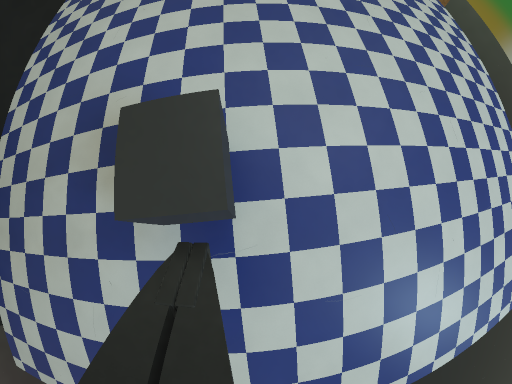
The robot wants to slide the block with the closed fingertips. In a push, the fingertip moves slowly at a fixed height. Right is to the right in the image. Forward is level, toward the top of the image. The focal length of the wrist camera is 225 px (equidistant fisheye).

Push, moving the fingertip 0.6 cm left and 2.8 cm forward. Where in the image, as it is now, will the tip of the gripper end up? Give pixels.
(185, 199)

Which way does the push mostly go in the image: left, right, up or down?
up

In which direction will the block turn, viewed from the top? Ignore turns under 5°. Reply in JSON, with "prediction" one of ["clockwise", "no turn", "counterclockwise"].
{"prediction": "no turn"}

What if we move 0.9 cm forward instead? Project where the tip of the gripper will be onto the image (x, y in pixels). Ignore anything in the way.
(195, 236)

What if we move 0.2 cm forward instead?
(195, 249)

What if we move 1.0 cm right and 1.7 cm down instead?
(218, 251)

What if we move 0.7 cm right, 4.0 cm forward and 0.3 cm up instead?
(209, 174)

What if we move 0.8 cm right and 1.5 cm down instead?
(215, 251)

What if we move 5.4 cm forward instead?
(198, 150)
